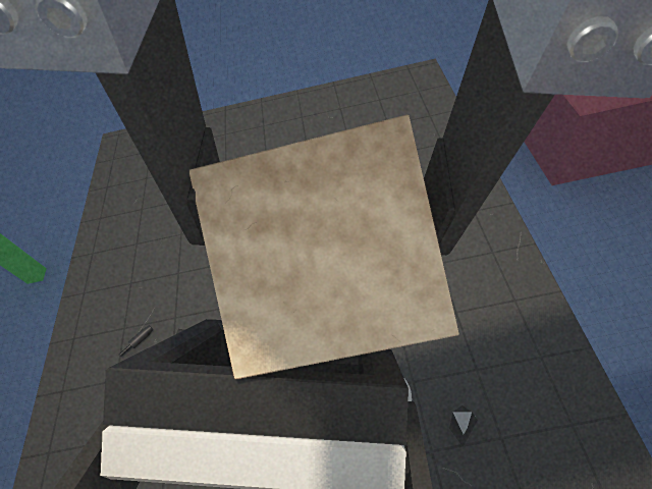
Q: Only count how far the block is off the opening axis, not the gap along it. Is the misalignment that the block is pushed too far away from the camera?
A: No
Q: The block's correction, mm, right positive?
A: -19 mm
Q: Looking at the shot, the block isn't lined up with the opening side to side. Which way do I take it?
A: Left
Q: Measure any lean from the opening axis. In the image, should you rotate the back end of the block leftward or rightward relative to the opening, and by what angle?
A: Rightward, 15°
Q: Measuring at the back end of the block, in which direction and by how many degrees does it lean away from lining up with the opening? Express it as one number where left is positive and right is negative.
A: +15°
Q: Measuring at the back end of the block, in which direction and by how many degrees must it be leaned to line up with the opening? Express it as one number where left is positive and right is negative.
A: -15°
